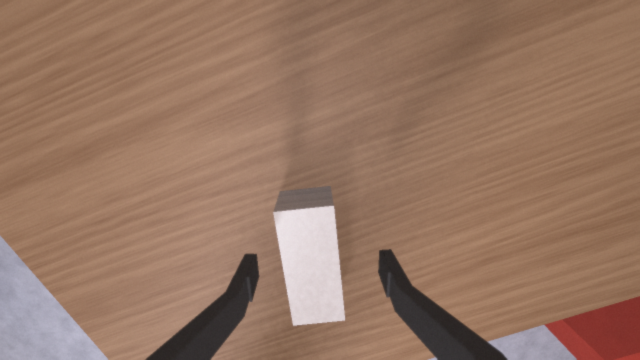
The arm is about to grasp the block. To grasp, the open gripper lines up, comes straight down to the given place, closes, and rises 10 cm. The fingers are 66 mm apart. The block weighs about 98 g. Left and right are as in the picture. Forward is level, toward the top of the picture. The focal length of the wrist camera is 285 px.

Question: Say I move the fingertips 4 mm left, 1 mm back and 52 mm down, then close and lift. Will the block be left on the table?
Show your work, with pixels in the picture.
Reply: Open fingertips: (265, 222) and (357, 219)
Their height above the table: 5 mm
Way in: clear.
The fingers overlap it by 30 mm from their tips.
Width at the pads: 36 mm
Once gripped, the pads press on it head-on.
Weight: about 98 g
Center of mass: (312, 255), 20 mm horizontally from the middle of where it's gripped
The pads can hold that.
Answer: No.
